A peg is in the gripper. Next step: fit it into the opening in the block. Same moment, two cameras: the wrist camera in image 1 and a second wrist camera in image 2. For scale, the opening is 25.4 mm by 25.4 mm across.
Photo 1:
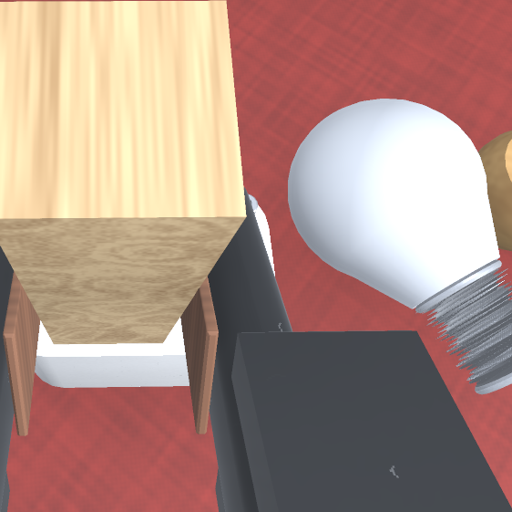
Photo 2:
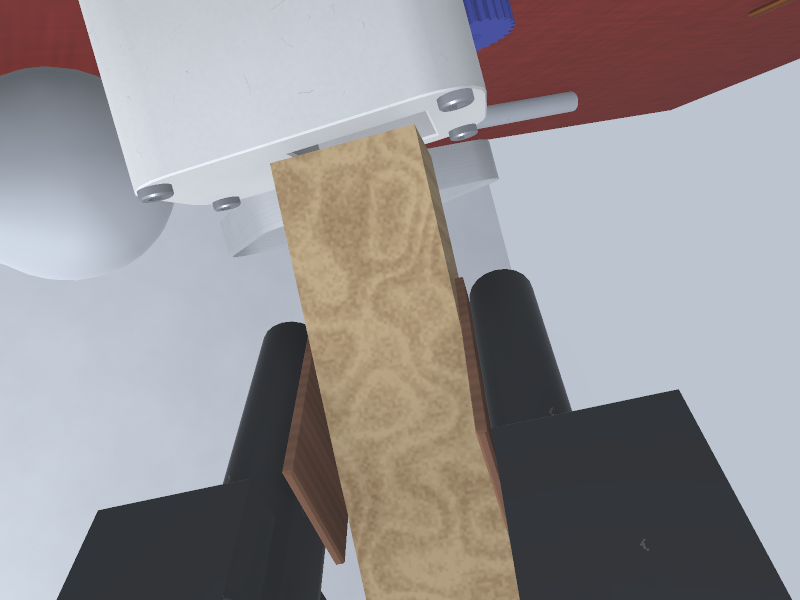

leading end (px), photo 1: (107, 289)
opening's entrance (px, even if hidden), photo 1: (101, 259)
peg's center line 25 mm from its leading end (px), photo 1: (108, 263)
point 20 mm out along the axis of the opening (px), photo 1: (98, 228)
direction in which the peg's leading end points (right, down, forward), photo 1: [-0.01, 0.36, 0.93]
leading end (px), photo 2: (357, 159)
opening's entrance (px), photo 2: (369, 143)
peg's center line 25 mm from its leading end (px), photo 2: (387, 292)
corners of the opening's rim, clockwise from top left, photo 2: (289, 153), (425, 111), (436, 135), (325, 169)
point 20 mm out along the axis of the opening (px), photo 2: (396, 242)
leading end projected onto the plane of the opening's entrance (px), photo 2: (352, 139)
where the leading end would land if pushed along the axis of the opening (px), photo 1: (108, 294)
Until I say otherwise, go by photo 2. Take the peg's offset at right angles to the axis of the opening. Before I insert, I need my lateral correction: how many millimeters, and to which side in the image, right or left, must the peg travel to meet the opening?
3 mm, right
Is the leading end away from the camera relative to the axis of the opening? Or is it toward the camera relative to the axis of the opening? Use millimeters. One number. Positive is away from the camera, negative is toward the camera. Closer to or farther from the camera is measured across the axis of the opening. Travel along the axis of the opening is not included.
-9
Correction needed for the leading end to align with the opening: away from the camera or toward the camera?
away
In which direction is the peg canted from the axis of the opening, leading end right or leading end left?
right
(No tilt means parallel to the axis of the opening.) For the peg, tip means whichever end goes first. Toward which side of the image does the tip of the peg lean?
Right
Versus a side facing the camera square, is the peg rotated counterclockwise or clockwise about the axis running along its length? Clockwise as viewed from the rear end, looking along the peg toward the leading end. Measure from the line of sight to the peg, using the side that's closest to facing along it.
counterclockwise
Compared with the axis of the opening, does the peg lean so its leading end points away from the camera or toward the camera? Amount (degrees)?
5° away
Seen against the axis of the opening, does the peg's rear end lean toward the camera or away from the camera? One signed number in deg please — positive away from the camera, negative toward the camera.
-5
